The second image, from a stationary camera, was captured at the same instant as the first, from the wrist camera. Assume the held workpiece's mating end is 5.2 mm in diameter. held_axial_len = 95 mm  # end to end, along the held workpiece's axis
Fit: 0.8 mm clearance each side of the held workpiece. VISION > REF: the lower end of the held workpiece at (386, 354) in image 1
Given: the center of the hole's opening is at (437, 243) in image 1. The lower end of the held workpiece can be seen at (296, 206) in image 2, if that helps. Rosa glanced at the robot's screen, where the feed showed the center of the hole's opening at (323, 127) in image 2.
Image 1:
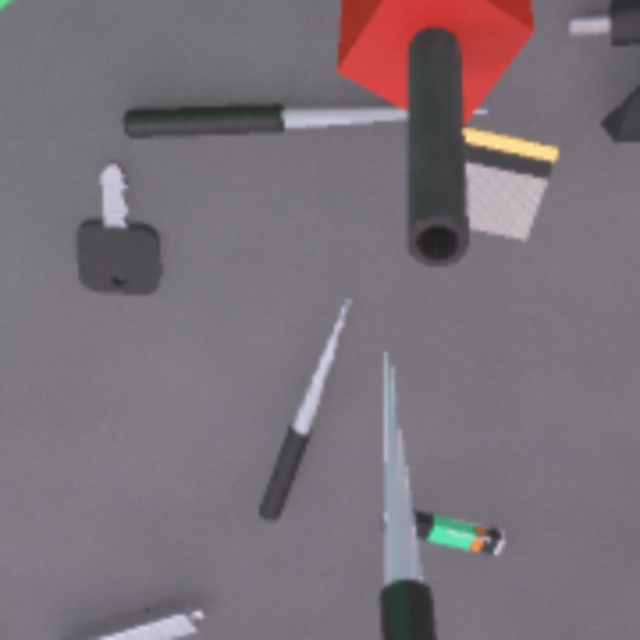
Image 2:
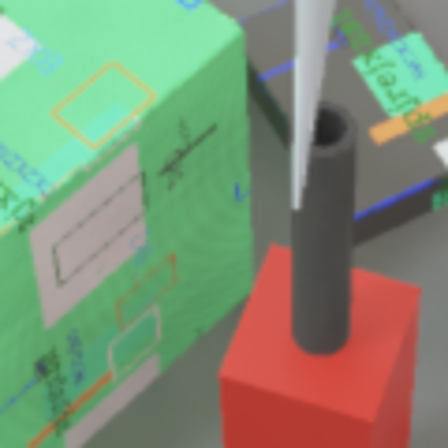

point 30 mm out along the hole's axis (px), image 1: (440, 364)
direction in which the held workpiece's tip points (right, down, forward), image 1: [-0.06, -0.69, 0.72]
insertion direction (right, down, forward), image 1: [0.00, -0.71, 0.70]
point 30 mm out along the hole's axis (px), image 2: (325, 6)
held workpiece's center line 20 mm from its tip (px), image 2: (304, 123)
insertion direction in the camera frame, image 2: [0.03, 0.55, 0.83]
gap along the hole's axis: 7.3 mm
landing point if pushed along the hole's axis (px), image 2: (296, 233)
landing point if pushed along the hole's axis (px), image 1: (387, 326)
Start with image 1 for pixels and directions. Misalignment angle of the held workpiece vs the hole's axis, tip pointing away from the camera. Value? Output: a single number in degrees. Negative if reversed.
1.5
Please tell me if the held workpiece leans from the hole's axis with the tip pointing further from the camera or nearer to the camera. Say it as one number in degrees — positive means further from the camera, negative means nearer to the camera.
1.5
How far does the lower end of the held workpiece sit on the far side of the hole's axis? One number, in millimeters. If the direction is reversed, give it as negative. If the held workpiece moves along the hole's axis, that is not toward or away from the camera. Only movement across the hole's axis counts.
16.9
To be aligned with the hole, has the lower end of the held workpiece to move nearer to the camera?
yes
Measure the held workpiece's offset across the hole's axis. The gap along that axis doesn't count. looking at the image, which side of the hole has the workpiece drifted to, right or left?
left
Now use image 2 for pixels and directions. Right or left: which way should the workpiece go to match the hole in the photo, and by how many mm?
Right, 3.9 mm
